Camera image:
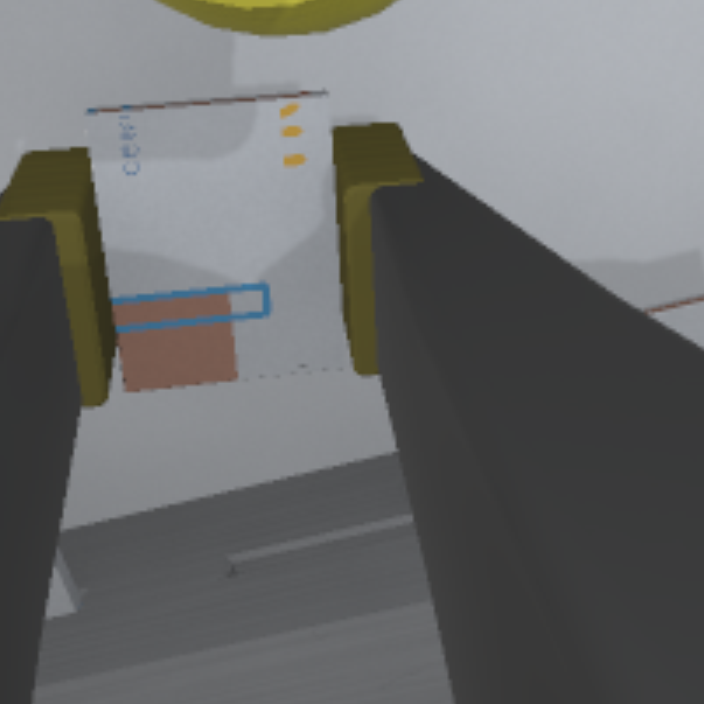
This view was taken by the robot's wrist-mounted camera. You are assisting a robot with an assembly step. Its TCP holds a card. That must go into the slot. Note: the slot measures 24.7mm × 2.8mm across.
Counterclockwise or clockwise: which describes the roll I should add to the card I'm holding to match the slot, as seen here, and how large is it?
Clockwise, 10°.
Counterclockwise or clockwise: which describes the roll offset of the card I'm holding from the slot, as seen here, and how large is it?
Counterclockwise, 10°.
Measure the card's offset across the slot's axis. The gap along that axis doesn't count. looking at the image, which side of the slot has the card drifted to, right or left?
left
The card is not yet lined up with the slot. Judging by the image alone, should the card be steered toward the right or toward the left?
Toward the right
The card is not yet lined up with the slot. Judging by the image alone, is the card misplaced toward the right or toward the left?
Toward the left
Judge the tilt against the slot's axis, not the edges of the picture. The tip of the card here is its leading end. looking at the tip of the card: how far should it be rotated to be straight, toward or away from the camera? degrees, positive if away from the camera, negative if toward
-8°
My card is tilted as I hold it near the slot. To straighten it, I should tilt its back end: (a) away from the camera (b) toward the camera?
a
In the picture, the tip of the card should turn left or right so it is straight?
right
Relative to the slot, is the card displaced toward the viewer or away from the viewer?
Away from the viewer
